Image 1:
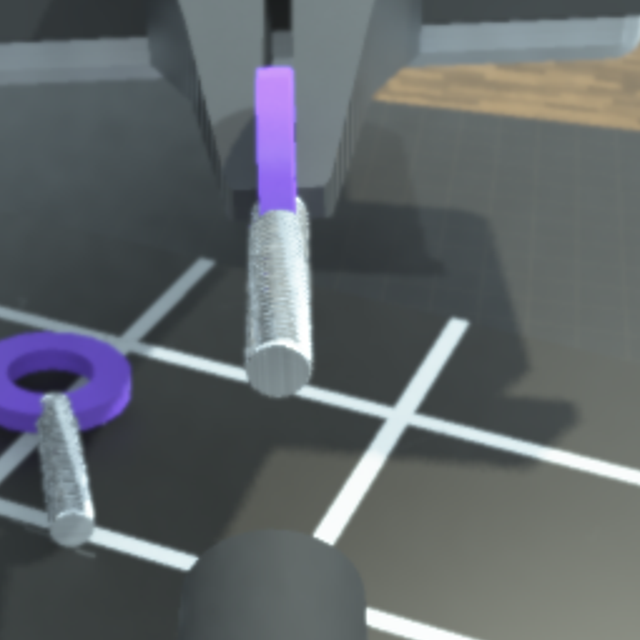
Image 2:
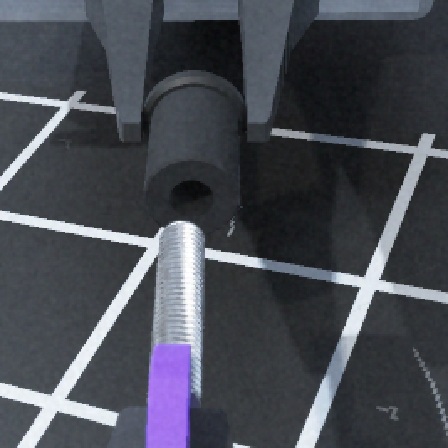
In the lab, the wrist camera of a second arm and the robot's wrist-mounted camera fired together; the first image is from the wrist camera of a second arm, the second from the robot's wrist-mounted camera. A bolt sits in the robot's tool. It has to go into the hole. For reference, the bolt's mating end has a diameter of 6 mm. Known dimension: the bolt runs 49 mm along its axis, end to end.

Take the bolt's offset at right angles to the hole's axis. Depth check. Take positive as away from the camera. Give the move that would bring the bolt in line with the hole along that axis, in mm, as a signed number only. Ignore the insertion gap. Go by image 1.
+8.2

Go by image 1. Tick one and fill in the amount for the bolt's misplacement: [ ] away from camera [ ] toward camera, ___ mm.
Toward camera, 8.2 mm
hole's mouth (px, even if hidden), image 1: (273, 596)
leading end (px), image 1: (278, 370)
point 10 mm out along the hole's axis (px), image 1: (273, 517)
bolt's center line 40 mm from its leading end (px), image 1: (279, 168)
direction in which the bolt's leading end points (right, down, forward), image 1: [-0.01, 0.59, -0.81]
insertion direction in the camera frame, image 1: [-0.01, 0.59, -0.81]
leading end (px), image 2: (182, 238)
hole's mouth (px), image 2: (191, 198)
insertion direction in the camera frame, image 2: [0.04, -0.58, 0.82]
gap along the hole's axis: 2.03 cm
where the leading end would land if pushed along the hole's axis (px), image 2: (186, 153)
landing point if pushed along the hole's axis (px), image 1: (277, 517)
